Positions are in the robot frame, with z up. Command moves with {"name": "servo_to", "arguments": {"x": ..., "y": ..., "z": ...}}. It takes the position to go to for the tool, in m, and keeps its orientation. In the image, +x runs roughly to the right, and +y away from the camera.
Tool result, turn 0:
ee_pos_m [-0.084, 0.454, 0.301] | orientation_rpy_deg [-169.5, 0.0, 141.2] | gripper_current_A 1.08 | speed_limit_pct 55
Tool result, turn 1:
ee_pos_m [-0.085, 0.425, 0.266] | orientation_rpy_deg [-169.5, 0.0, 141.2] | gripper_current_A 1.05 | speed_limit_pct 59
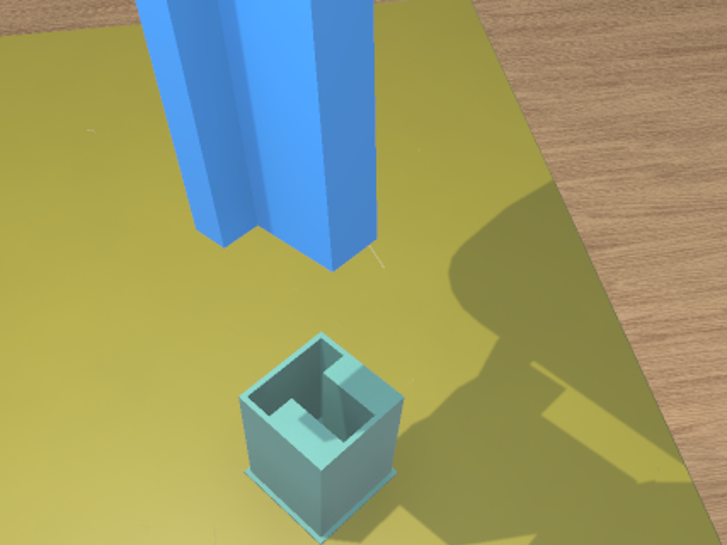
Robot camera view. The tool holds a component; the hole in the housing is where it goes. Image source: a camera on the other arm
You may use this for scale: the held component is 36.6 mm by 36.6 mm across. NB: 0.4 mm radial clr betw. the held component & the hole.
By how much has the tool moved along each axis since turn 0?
[-0.001, -0.029, -0.035]

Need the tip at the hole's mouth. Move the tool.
{"name": "servo_to", "arguments": {"x": -0.081, "y": 0.435, "z": 0.175}}
